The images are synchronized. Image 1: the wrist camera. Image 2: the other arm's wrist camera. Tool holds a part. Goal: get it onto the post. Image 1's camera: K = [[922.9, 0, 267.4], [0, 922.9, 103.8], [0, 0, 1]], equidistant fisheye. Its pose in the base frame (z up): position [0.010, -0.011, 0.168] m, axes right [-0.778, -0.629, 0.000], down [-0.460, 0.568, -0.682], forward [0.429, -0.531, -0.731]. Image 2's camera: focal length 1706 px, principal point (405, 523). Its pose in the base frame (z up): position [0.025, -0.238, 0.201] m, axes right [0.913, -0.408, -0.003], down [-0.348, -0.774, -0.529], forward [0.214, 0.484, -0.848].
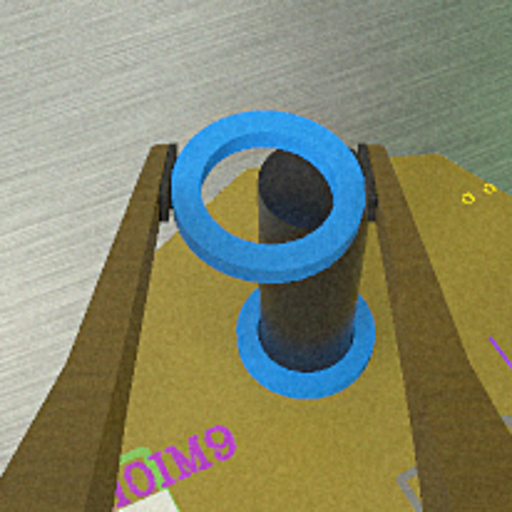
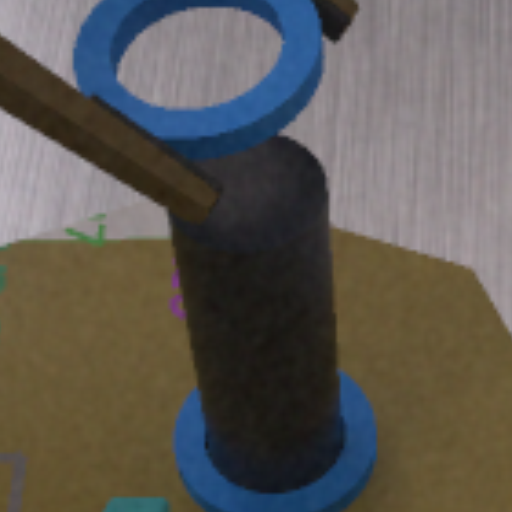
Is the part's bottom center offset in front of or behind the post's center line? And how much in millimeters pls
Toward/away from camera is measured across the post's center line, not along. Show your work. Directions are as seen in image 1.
Image 1: bottom at (267, 200), post at (316, 182)
Image 2: bottom at (202, 68), post at (246, 189)
Let g be the gap along the axis, d the offset away from image 1's camera, and s the offset to the right in image 1
s ≈ -8.1 mm
In image 1 it looks -3.5 mm out along the axis: 0.62 g + 0.78 d + 0.03 s = -3.5
In image 2 it looks 15.2 mm out along the axis: 0.68 g - 0.44 d - 0.58 s = 15.2
Solving: g = 8.4 mm, d = -10.9 mm
Final answer: 10.9 mm in front

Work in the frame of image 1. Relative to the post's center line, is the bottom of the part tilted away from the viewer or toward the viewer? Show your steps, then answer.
If it were straight, the part would be seen about 37° from end-on
It's seen about 34° from end-on
Its rear end leans 37 - 34 = 3° toward the viewer, so its bottom points away from the viewer
Final answer: Away
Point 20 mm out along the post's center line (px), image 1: (320, 104)
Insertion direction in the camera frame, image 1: [0.00, 0.68, 0.73]
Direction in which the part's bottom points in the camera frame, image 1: [-0.06, 0.64, 0.77]
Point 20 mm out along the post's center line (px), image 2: (231, 68)
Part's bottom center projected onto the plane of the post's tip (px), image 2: (209, 118)
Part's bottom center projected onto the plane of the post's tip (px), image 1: (267, 230)

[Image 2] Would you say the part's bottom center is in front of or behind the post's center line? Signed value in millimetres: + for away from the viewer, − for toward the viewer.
13.0

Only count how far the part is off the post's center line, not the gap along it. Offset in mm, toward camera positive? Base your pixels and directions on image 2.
-13.0 mm
